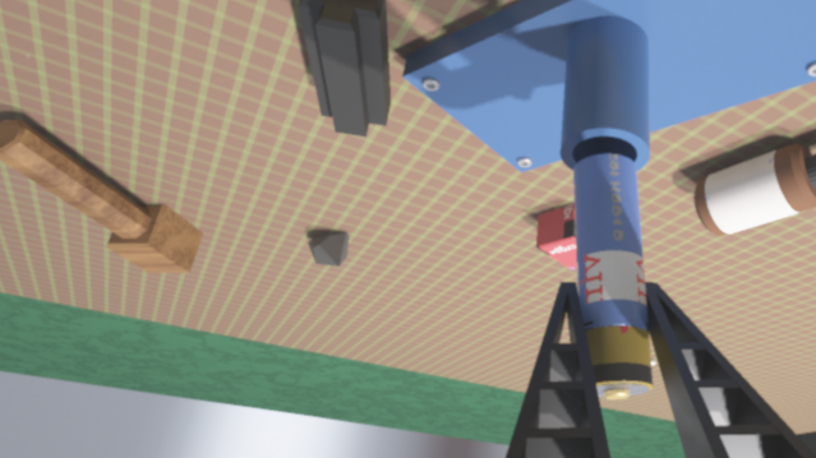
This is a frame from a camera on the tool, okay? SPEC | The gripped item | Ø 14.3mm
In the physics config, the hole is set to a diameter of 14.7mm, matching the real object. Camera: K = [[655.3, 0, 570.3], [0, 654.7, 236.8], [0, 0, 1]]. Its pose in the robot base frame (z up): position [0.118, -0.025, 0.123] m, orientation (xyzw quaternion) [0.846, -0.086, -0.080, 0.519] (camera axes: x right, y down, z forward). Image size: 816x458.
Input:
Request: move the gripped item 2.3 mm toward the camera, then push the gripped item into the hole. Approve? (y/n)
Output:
No. Tilt the gripped item's rear end 4.1° left and 2.8° toward the camera, pivoting on its leading end. Then make that move, and guide it straight in.
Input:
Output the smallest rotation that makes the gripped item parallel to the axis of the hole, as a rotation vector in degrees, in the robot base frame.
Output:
[-3, -3, 0]
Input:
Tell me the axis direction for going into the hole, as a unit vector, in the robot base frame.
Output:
[0.00, 0.00, -1.00]
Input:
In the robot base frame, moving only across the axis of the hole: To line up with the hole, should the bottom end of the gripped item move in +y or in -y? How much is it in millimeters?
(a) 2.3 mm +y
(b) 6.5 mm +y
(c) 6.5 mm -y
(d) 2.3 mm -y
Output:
a
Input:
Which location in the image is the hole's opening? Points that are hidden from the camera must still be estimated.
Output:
(604, 155)
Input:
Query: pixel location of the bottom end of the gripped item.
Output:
(604, 168)
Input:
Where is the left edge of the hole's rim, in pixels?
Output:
(572, 154)
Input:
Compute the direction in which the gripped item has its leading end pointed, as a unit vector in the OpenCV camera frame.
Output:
[-0.03, -0.91, 0.41]
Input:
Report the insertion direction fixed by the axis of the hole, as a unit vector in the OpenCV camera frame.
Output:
[0.05, -0.89, 0.45]
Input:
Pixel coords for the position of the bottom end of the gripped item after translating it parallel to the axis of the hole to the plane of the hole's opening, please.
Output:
(604, 160)
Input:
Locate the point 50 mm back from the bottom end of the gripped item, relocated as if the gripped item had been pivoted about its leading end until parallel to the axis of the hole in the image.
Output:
(598, 387)
